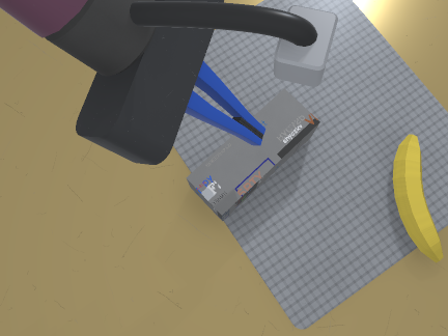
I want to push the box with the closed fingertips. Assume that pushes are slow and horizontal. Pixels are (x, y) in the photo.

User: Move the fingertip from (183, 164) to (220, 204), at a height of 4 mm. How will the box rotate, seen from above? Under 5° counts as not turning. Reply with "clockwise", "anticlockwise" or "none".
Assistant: anticlockwise
